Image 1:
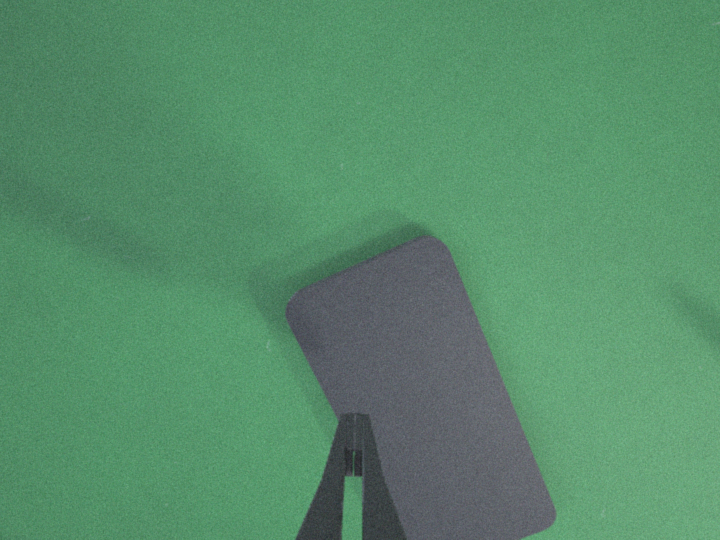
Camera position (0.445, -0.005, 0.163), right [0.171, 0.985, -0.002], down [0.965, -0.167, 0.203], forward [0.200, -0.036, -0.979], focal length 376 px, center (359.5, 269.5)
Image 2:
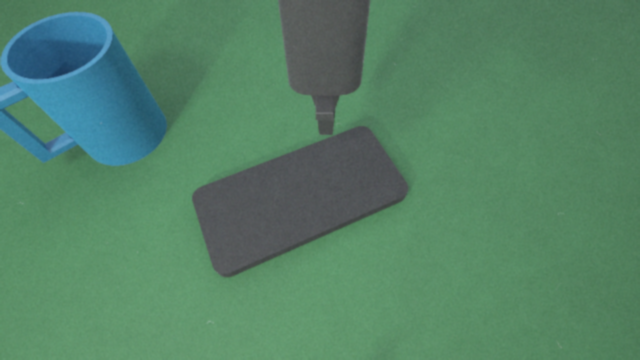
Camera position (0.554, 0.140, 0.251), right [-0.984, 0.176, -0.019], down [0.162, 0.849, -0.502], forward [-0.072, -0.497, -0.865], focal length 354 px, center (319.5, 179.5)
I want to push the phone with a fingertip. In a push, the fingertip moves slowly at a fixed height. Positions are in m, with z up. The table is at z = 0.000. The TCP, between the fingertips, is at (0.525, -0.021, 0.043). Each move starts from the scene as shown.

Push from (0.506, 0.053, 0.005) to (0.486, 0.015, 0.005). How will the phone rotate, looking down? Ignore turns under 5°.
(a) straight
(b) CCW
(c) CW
b

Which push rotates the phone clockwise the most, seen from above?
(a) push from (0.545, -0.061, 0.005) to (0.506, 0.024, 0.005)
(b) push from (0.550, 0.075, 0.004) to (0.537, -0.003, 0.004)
(a)

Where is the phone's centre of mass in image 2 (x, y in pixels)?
(300, 194)

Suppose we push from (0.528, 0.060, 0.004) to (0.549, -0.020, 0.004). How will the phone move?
It slides, and turns counterclockwise by about 30° (seen from above).

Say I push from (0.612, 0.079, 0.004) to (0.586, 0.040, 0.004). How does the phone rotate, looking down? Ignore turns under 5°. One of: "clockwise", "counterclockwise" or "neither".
clockwise

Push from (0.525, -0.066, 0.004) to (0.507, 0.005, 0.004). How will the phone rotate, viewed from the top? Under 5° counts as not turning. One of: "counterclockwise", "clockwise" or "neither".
clockwise

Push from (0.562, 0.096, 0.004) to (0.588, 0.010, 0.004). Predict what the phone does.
It slides, and turns clockwise by about 30° (seen from above).

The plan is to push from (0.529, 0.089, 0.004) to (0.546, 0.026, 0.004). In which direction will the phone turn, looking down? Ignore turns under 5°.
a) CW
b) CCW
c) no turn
c

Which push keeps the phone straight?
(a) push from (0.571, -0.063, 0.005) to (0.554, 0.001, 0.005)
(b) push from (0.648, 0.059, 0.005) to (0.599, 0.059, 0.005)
(a)

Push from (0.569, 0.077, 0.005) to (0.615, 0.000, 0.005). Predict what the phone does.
It slides, and turns clockwise by about 40° (seen from above).

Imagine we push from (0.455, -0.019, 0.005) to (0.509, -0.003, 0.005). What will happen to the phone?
It slides along with almost no turn.
